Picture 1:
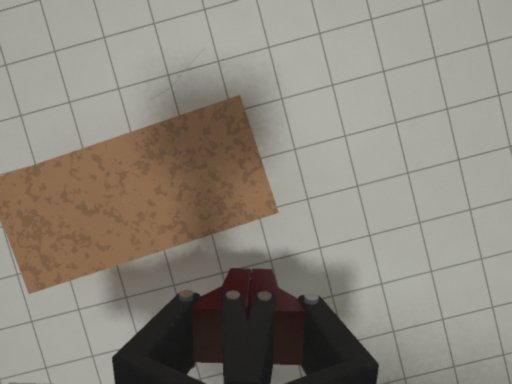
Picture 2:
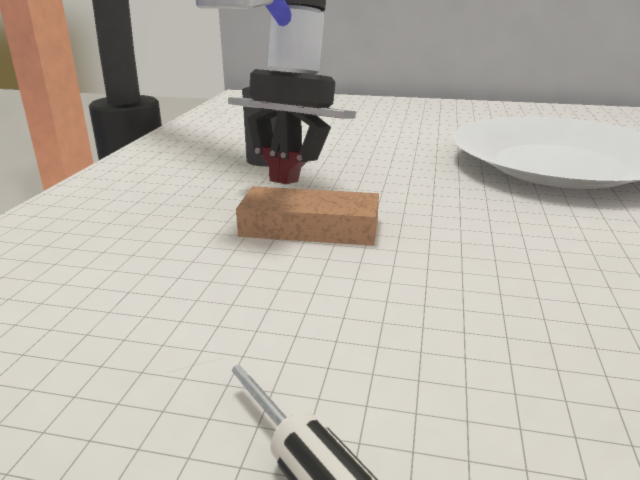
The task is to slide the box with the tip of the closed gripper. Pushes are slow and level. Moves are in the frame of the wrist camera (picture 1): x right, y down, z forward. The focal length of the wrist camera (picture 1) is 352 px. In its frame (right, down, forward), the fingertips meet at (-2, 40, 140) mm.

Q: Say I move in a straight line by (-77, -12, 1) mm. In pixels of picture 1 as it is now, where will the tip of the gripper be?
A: (57, 261)

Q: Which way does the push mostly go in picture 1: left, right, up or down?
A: left

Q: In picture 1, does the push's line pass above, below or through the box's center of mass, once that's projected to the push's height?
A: Below it

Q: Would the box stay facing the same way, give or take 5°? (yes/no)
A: no

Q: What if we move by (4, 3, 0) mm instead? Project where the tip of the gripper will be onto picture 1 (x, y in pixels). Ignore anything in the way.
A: (261, 299)

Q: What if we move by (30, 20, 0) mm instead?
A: (325, 342)

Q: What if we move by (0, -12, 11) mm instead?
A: (251, 255)

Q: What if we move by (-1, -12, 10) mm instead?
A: (248, 256)
